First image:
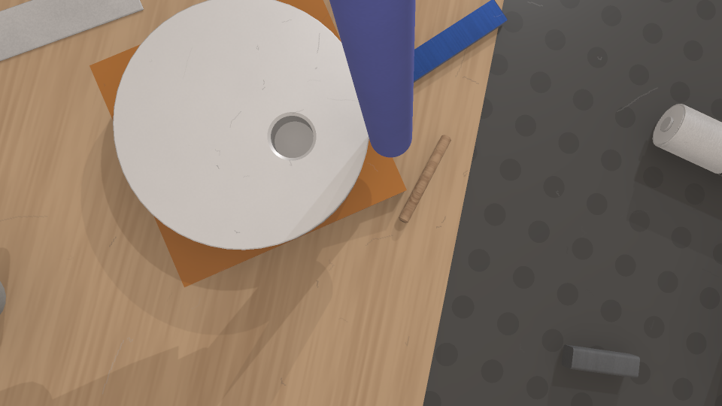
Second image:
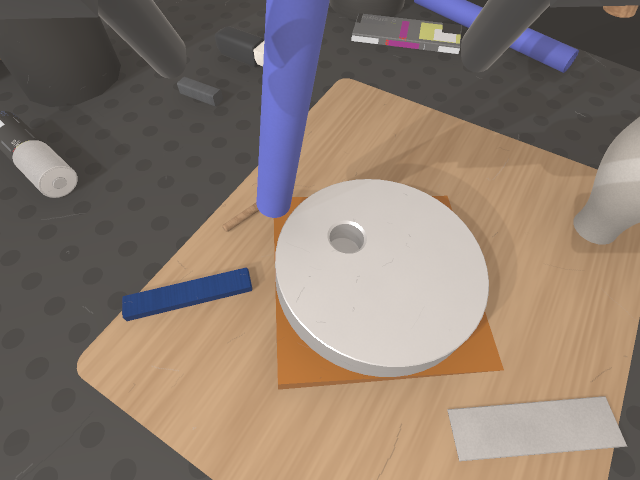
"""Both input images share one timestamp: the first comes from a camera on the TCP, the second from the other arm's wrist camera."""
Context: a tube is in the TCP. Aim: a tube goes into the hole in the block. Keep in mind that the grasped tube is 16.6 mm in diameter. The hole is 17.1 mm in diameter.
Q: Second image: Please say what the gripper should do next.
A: Tilt the tube's tail end 5° left and 6° to the far side, pivoting on its tip. Shift the tube 37.5 mm right and 10.7 mm to the near side. Then guide it straight in.
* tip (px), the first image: (390, 136)
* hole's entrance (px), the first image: (291, 136)
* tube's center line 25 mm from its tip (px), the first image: (388, 119)
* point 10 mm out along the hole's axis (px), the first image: (289, 132)
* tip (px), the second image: (273, 203)
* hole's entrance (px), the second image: (347, 236)
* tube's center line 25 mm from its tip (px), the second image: (277, 173)
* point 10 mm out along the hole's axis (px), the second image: (350, 224)
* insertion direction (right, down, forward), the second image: [-0.08, 0.55, 0.83]
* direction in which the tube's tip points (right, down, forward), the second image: [-0.16, 0.44, 0.88]
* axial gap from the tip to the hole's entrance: 6.2 mm
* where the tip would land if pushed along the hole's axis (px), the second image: (273, 210)
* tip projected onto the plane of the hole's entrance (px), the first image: (389, 139)
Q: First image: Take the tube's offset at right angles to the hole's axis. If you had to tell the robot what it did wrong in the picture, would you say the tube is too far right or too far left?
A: I'd say it's too far right.
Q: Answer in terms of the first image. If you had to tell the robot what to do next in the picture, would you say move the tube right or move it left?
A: I'd say move it left.
